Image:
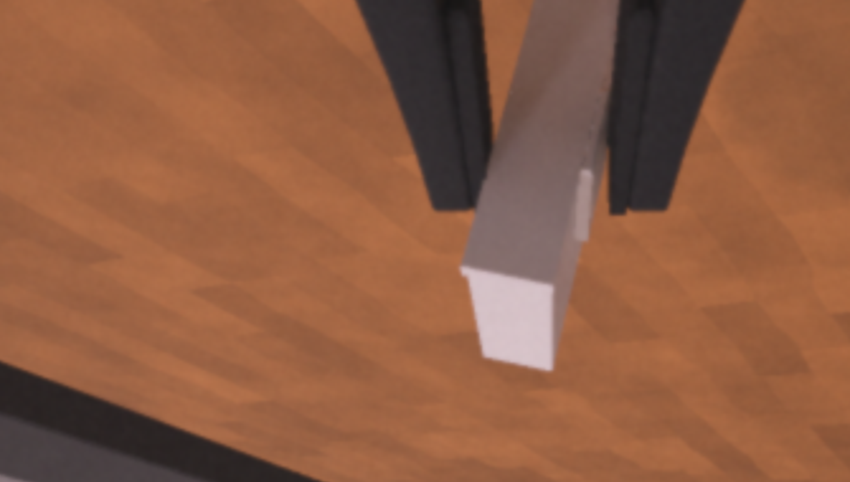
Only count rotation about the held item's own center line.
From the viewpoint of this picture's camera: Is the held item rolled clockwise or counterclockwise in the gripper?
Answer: Clockwise

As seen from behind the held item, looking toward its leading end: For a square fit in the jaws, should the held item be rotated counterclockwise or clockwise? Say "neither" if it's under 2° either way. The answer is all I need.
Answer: Counterclockwise

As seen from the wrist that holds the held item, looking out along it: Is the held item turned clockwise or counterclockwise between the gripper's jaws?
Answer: Clockwise
